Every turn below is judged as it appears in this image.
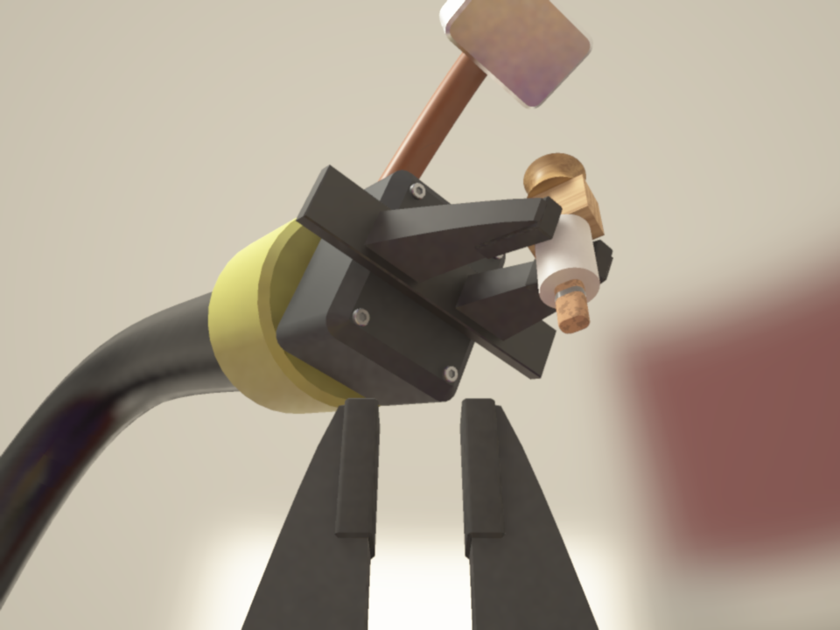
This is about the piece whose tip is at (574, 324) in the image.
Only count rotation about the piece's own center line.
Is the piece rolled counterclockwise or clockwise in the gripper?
Clockwise
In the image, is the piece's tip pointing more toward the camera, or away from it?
Toward
